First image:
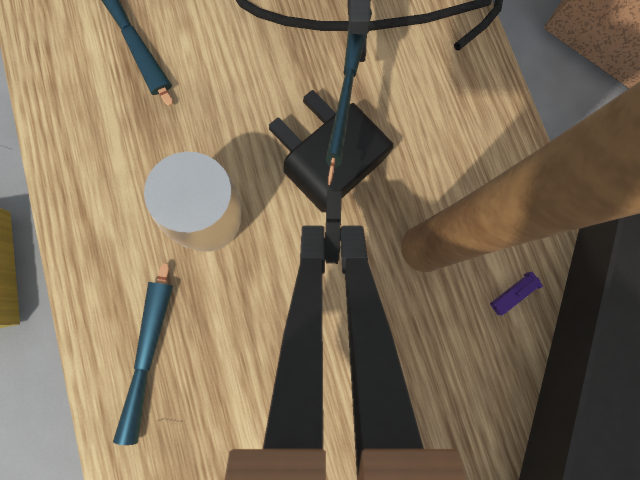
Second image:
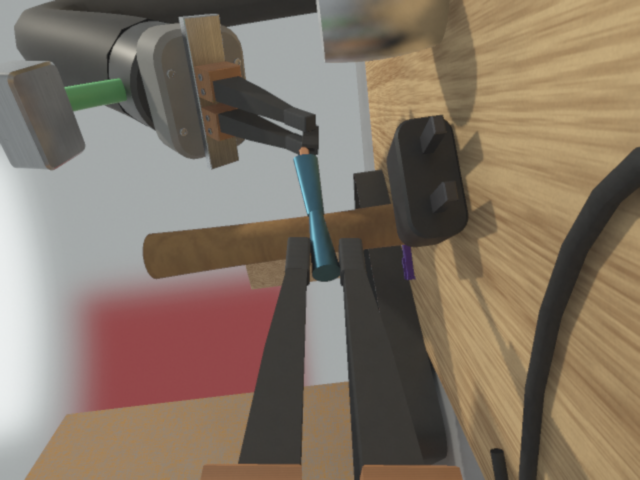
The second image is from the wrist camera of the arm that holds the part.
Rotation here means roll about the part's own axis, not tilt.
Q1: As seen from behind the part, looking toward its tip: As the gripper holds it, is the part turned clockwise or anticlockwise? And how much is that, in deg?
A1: 0 deg
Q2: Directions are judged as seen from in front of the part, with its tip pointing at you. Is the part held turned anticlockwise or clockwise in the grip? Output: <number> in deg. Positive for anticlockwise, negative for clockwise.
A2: 0
